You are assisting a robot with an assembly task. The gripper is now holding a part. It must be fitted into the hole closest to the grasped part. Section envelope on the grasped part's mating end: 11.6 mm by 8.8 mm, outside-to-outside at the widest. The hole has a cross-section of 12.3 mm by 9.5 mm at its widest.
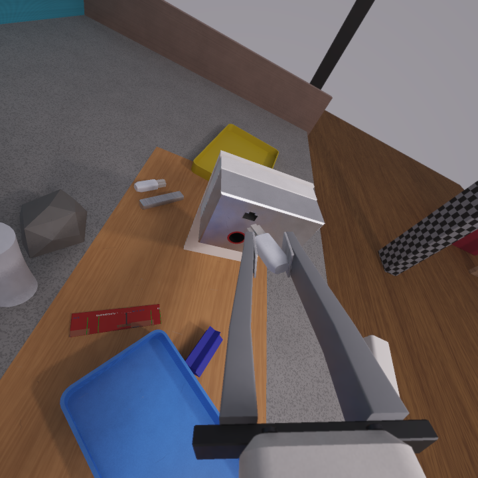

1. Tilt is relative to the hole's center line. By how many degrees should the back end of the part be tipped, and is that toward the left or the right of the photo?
22°, toward the left.
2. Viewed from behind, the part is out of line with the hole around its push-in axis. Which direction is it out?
Counterclockwise
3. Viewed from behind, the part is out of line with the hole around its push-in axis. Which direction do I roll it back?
Clockwise
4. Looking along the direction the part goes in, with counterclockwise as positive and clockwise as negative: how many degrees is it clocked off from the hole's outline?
22°
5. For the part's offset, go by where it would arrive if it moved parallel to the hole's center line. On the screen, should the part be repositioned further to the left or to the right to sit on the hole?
It should be repositioned further to the left.
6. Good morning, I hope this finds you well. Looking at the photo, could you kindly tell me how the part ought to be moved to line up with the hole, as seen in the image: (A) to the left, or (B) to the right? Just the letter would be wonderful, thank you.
A
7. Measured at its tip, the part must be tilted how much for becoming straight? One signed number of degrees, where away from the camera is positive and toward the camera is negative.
-7°
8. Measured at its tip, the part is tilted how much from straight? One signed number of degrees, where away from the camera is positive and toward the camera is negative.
+7°
